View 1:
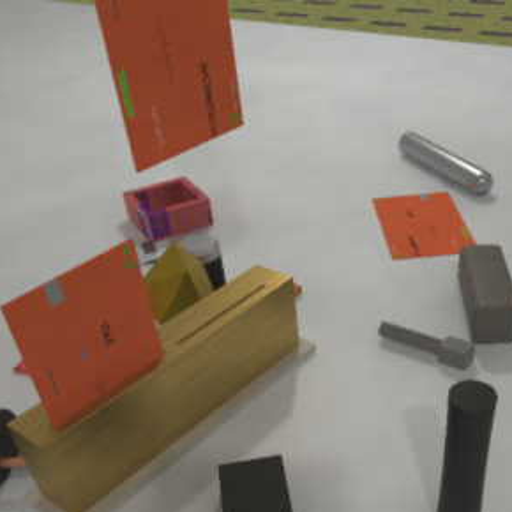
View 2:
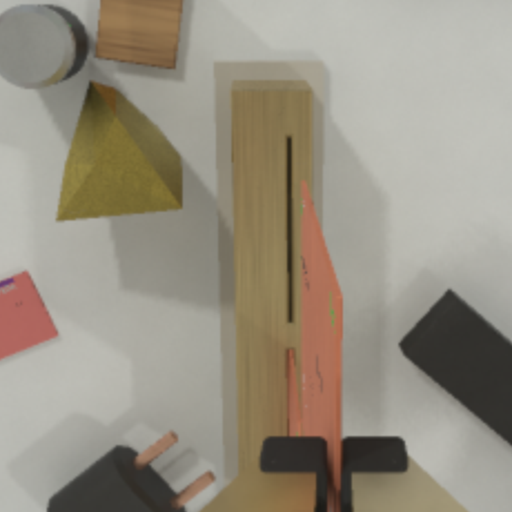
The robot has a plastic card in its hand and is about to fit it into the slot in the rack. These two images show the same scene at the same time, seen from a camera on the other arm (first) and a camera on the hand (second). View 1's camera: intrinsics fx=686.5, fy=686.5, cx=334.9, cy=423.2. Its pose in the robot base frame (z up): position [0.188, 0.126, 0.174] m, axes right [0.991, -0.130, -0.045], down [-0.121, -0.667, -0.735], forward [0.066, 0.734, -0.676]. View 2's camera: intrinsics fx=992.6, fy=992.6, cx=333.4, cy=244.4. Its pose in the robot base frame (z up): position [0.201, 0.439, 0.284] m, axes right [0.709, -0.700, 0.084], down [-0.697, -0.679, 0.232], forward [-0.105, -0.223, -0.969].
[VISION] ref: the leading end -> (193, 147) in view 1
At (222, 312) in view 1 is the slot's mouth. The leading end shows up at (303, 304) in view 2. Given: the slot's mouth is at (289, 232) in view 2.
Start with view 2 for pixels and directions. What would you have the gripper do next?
It's lined up and straight, so guide it straight in.
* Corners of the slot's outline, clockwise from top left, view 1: (177, 341), (261, 285), (263, 286), (180, 342)
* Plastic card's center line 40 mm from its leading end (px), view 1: (170, 26)
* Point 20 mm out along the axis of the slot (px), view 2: (293, 248)
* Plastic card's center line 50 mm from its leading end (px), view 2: (319, 391)
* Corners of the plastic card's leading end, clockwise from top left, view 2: (301, 187), (305, 186), (306, 415), (302, 415)
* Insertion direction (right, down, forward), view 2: [-0.08, -0.23, 0.97]
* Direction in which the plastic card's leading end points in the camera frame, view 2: [-0.08, -0.23, 0.97]
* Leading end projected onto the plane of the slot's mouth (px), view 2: (290, 231)
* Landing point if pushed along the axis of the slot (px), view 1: (223, 312)
